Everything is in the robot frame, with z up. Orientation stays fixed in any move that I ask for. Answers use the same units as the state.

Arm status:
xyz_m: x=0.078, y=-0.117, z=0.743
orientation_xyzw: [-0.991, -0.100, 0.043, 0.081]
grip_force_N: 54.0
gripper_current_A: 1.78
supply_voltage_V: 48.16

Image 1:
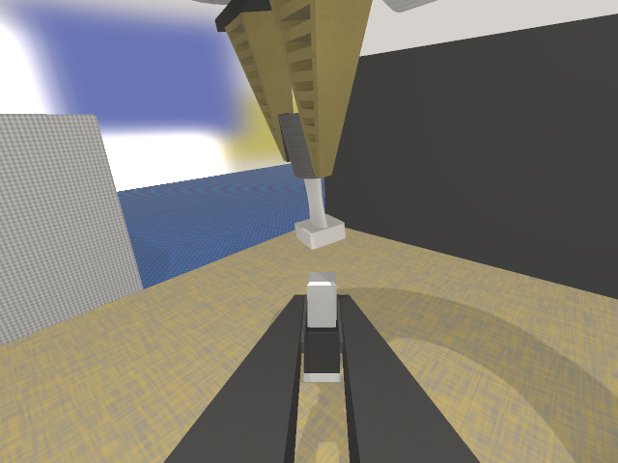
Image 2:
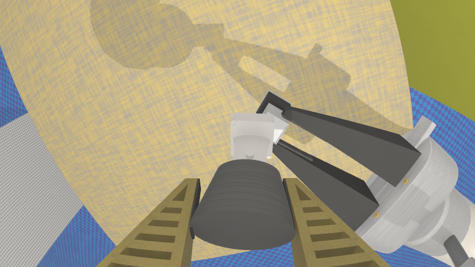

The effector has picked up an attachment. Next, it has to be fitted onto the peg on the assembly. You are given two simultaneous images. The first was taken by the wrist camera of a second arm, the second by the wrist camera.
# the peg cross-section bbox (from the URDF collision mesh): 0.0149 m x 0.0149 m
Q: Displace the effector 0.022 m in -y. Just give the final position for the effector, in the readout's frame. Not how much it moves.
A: x=0.078, y=-0.139, z=0.743
